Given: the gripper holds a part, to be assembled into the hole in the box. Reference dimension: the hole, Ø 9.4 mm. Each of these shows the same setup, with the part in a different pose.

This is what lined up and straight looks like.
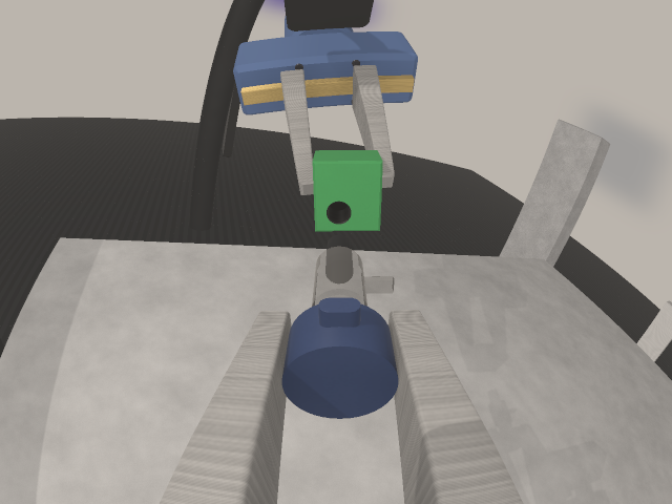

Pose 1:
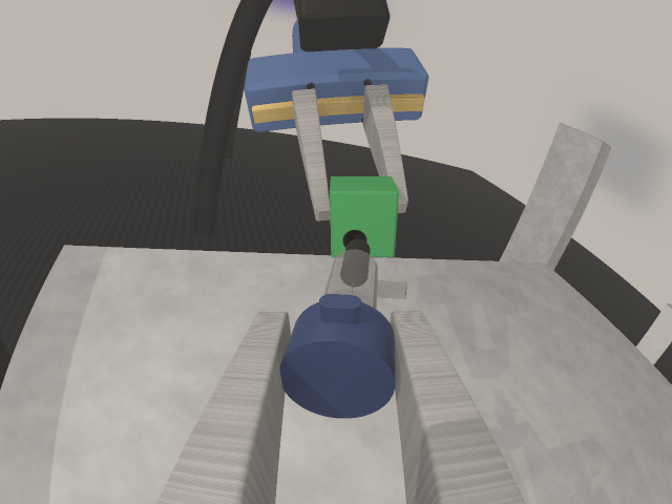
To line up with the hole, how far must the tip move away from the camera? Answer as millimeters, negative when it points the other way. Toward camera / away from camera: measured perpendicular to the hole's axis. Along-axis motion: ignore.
10
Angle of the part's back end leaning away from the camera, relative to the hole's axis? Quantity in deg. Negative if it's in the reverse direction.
-3
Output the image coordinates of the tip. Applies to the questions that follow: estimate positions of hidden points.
(358, 249)
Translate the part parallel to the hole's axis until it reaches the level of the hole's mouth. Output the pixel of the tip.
(354, 218)
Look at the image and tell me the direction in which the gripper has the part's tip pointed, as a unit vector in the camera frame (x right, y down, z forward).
[0.12, -0.45, 0.89]

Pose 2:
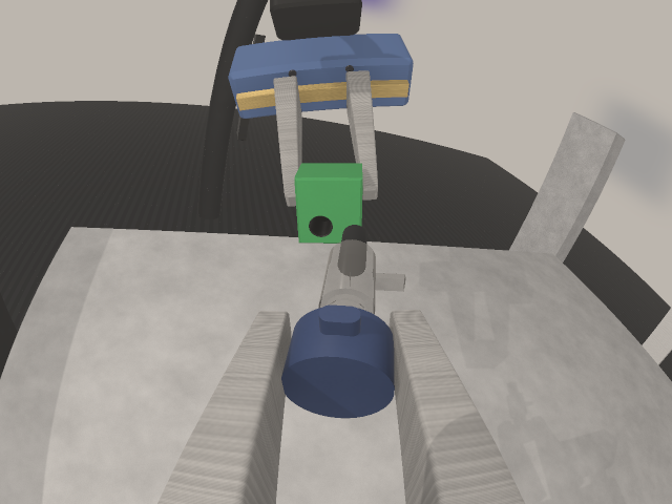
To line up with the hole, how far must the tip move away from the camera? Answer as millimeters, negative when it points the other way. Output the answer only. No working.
14
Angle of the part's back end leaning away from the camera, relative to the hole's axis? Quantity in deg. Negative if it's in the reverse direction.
3
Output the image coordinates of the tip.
(355, 234)
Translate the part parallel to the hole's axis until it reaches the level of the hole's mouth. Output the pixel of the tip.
(355, 199)
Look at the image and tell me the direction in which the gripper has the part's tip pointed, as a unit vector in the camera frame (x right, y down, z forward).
[0.10, -0.56, 0.82]

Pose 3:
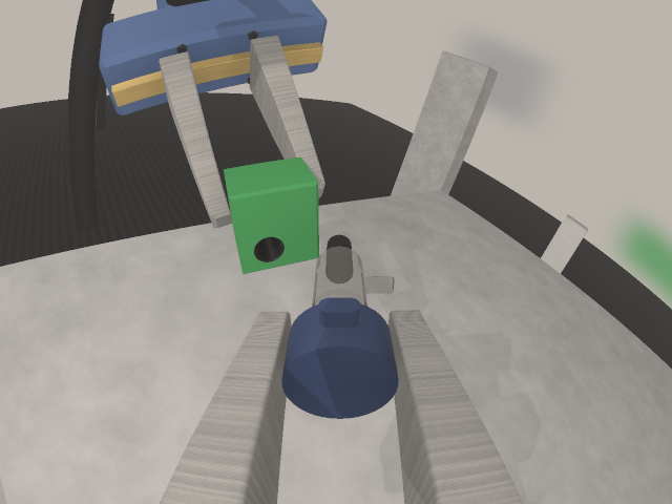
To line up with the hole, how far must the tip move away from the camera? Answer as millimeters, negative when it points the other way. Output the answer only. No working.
-8
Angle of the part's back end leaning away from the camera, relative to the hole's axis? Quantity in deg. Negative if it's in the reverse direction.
-16
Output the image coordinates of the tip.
(339, 245)
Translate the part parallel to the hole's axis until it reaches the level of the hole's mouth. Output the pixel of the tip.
(335, 239)
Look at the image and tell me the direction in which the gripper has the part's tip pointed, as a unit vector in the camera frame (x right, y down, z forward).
[0.00, -0.48, 0.88]

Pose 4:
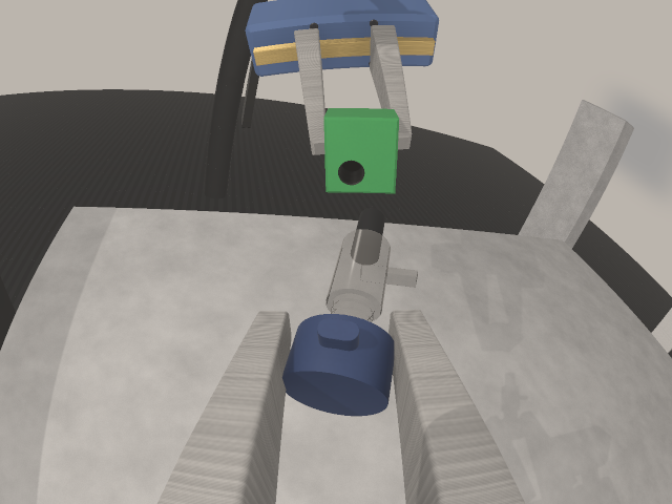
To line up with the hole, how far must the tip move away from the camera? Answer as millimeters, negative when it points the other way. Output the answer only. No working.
-5
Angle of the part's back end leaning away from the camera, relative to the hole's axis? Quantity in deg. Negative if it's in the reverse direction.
11
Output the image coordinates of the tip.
(372, 217)
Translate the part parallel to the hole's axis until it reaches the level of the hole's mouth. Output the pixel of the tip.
(370, 184)
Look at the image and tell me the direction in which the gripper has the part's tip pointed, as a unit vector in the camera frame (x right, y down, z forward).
[0.20, -0.69, 0.70]

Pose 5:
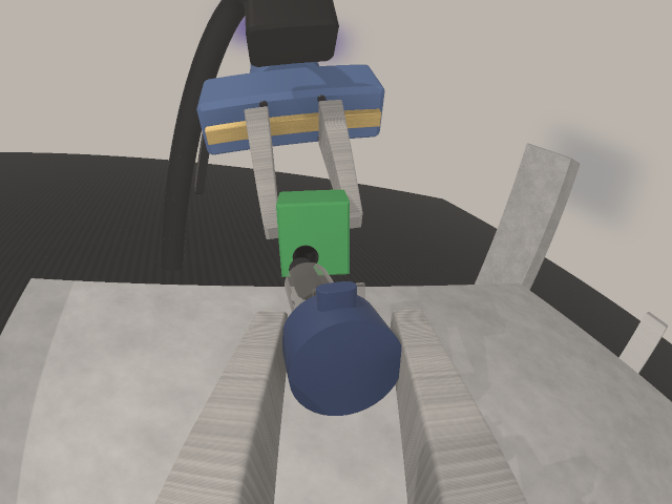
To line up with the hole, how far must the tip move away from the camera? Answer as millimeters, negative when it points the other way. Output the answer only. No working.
3
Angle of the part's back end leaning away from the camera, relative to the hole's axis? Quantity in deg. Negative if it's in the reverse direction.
-6
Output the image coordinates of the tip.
(300, 268)
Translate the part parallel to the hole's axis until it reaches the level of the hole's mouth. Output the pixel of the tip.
(301, 249)
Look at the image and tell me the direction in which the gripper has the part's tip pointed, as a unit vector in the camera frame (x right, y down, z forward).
[-0.24, -0.29, 0.92]
